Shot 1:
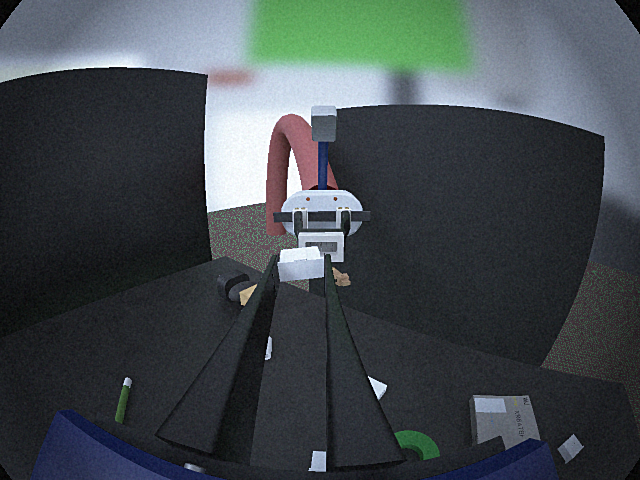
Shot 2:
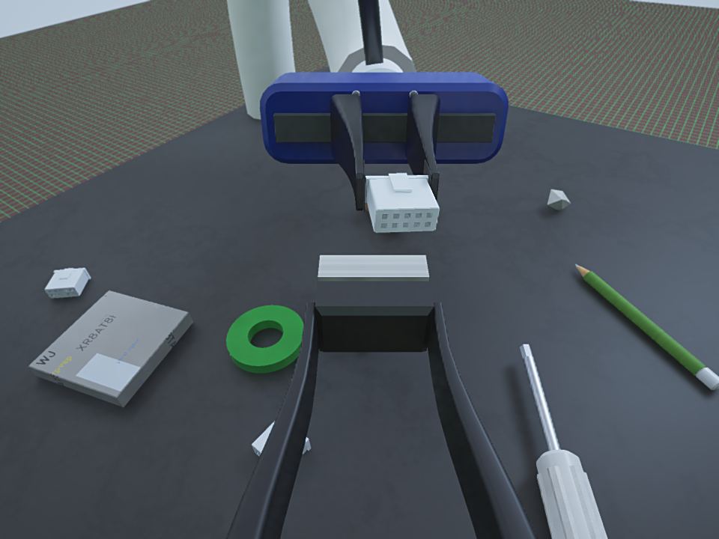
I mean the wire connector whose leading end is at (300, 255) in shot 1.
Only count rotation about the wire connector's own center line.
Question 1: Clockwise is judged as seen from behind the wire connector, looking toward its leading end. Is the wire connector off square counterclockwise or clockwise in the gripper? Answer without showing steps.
counterclockwise

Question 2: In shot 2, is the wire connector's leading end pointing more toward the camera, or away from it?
toward

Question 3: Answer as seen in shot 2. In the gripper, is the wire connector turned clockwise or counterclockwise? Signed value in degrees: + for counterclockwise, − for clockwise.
-3
